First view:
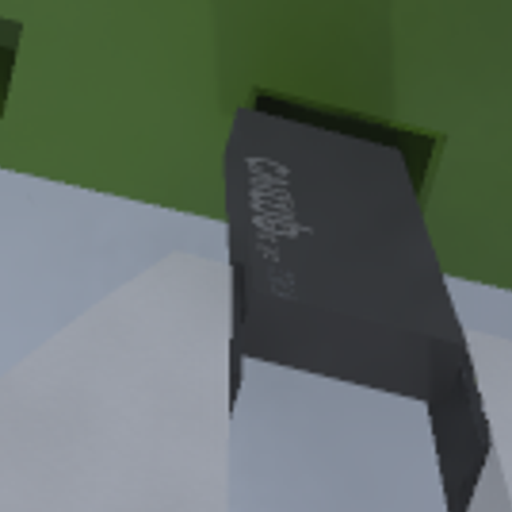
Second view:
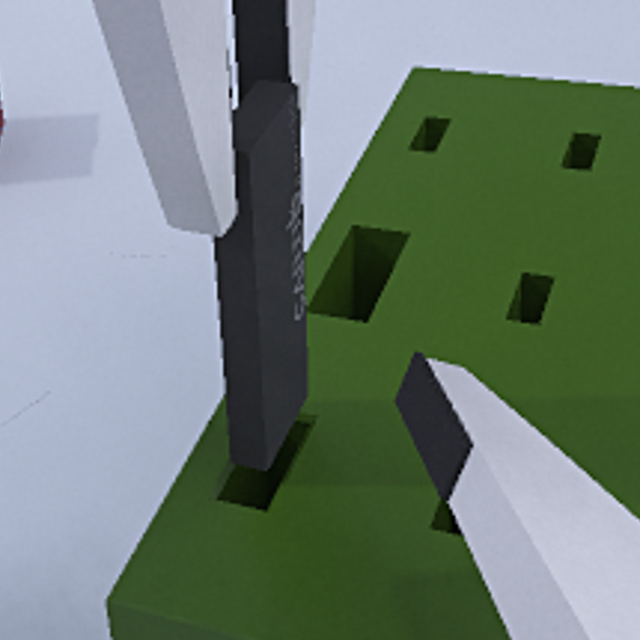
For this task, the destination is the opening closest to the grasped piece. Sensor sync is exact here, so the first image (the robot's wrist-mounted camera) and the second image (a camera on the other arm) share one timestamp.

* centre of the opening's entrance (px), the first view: (338, 151)
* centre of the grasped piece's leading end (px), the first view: (311, 153)
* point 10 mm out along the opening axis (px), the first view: (344, 183)
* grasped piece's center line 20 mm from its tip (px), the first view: (325, 220)
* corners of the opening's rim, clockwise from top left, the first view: (257, 95), (437, 140), (417, 206), (239, 163)
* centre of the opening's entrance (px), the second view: (264, 455)
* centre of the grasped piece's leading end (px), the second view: (270, 427)
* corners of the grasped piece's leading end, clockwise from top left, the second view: (273, 386), (308, 394), (267, 471), (230, 462)
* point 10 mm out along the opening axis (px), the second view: (261, 399)
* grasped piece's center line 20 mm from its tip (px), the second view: (264, 311)
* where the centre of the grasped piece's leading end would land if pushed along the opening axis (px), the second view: (271, 442)
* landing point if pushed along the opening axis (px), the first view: (310, 144)

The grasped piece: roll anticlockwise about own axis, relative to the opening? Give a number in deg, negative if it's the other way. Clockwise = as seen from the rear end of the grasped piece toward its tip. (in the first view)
-1

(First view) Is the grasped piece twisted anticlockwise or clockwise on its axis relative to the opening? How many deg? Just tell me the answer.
1 degree clockwise

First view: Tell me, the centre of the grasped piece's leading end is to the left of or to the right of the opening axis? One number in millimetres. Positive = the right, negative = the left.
-2.6

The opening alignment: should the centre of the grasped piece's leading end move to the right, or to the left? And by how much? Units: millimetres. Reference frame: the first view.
2.6 mm right

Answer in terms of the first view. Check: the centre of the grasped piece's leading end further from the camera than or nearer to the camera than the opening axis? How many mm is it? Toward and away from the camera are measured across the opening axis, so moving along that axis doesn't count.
1.2 mm nearer

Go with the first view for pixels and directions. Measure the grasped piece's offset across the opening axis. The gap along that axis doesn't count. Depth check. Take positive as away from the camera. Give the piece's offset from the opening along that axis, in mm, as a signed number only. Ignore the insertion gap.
-1.2

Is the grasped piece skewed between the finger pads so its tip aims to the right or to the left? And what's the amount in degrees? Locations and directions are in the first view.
2 degrees left

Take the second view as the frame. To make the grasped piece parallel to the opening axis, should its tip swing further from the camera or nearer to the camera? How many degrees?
1 degree nearer
